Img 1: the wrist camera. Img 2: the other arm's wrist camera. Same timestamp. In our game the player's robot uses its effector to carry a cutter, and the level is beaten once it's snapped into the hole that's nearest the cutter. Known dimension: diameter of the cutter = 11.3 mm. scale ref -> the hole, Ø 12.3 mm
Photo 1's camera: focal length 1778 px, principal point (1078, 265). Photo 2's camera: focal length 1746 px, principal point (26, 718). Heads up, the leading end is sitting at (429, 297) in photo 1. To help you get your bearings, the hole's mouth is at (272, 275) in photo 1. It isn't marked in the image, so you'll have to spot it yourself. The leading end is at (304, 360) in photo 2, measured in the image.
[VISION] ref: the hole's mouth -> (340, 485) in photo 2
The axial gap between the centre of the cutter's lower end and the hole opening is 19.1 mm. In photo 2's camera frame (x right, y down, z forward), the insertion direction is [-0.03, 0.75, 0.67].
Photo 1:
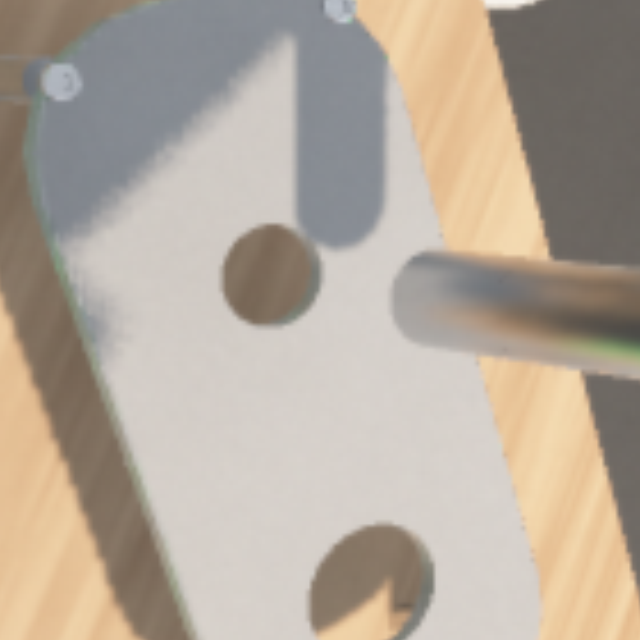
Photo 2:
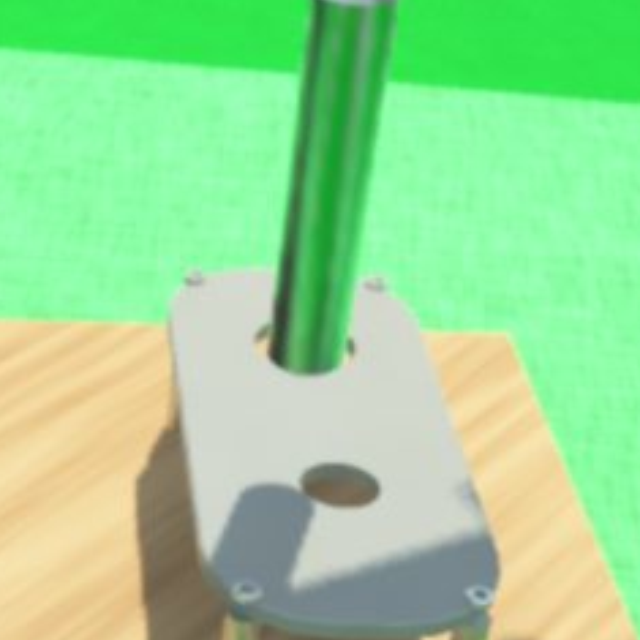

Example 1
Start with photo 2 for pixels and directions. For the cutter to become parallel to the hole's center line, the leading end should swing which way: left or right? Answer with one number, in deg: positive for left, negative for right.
1
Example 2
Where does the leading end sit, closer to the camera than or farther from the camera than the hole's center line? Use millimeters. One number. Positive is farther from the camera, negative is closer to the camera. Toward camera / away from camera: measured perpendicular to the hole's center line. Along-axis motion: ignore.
1.8
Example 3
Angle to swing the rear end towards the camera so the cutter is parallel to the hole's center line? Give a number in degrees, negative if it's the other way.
-2
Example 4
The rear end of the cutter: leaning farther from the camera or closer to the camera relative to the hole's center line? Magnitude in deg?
2 deg closer
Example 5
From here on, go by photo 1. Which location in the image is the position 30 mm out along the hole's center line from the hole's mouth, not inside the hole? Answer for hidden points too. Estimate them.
(416, 304)
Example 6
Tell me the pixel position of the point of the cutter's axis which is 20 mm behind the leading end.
(537, 310)
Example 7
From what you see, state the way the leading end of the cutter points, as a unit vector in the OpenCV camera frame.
[-0.80, -0.06, 0.60]
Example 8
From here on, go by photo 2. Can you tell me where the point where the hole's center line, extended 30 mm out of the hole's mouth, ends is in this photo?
(373, 306)
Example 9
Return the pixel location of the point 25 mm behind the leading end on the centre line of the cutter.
(326, 201)
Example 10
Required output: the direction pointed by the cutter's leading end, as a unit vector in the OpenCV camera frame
[-0.01, 0.73, 0.69]
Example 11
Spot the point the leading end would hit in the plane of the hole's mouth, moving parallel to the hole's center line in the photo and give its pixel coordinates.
(287, 470)
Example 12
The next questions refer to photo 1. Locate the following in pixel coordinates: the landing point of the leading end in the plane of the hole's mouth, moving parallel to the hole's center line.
(340, 280)
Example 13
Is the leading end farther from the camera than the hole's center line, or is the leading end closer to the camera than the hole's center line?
farther
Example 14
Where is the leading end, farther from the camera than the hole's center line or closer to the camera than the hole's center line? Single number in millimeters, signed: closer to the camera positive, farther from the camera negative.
-8.4
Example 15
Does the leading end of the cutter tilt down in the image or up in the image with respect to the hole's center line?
down
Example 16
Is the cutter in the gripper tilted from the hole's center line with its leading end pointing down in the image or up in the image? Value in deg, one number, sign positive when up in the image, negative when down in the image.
-2
